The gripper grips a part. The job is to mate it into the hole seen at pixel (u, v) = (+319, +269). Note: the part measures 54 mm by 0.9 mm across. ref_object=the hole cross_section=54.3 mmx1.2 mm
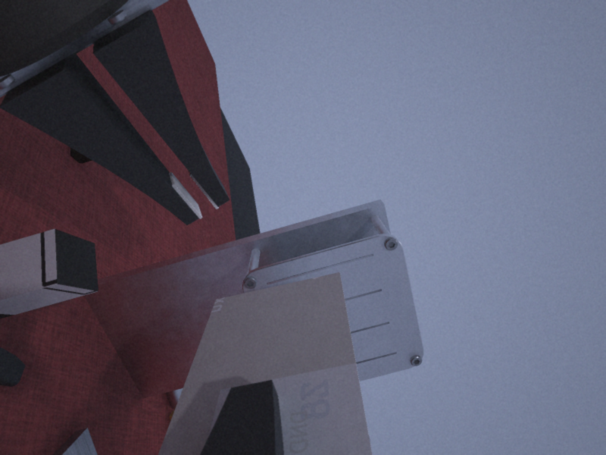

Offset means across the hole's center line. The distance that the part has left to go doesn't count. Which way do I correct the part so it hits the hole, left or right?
right
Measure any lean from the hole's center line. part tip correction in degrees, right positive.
-2.8
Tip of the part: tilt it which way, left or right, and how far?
2.8° to the left
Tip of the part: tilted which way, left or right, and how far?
2.8° to the right
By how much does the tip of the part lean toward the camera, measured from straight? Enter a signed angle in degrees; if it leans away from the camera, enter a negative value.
2.2°
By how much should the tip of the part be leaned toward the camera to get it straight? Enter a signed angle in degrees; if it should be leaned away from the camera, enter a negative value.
-2.2°
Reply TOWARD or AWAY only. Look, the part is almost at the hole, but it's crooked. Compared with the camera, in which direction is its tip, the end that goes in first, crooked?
TOWARD
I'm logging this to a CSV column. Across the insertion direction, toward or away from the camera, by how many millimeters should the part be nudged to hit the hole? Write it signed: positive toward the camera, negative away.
-6.5
